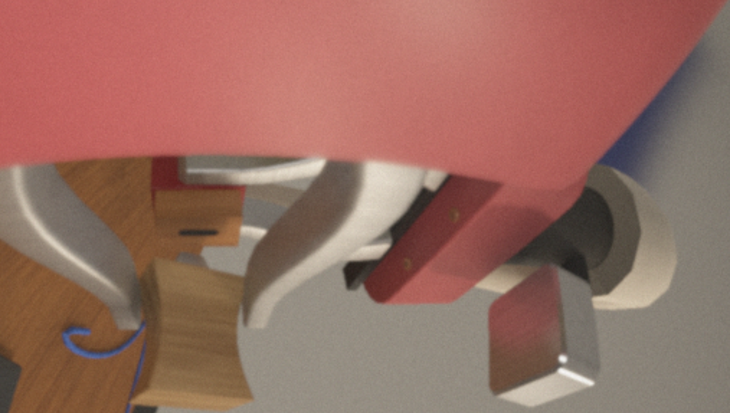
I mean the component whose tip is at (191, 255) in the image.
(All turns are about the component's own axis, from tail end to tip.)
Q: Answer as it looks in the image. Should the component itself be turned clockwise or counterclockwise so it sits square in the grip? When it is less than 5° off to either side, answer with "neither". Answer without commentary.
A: counterclockwise
